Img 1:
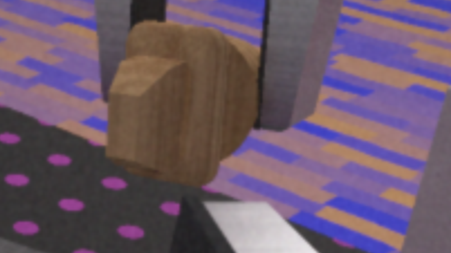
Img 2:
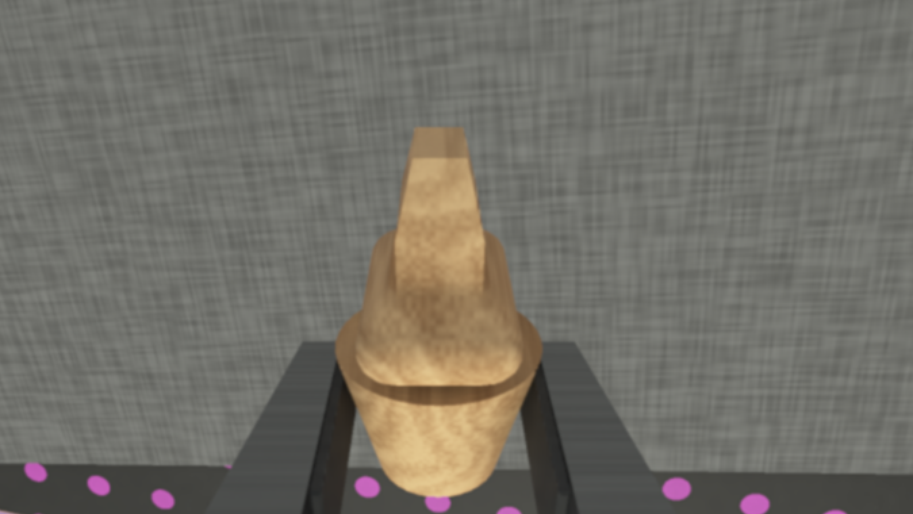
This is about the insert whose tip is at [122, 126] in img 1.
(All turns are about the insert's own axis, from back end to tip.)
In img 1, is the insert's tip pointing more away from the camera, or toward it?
Toward
